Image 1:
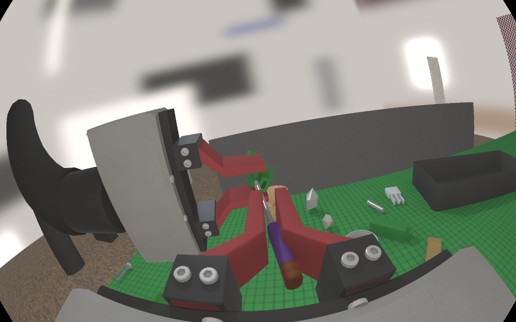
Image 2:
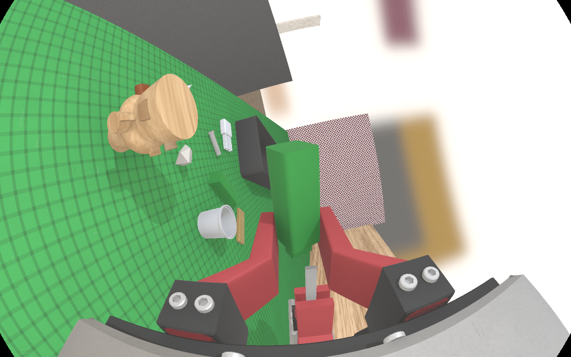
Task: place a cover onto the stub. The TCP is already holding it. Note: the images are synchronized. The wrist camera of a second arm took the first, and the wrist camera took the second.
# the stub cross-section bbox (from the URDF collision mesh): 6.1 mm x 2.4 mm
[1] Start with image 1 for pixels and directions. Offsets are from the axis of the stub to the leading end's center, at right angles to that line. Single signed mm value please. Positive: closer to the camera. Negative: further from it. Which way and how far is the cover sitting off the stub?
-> -6.7
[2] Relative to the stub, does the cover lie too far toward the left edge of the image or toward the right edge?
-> It lies too far toward the right edge.
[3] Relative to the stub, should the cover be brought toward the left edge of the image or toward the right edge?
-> It should be brought toward the left edge.
